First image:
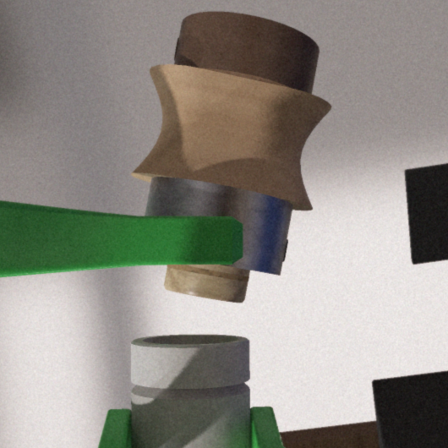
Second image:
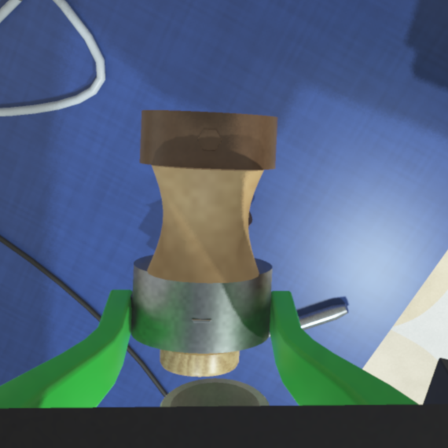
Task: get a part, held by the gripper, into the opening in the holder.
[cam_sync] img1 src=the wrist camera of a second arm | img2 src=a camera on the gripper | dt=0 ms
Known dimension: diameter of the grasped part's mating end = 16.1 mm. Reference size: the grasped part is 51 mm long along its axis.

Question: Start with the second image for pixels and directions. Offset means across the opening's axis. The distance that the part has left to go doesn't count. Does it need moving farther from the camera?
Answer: No.

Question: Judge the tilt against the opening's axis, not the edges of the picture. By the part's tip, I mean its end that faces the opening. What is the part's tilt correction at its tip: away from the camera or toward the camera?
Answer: The tip needs 11° away from the camera.

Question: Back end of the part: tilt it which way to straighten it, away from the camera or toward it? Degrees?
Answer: Toward the camera, 11°

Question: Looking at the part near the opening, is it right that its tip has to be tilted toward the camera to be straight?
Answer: No

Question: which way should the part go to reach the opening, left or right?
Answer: right
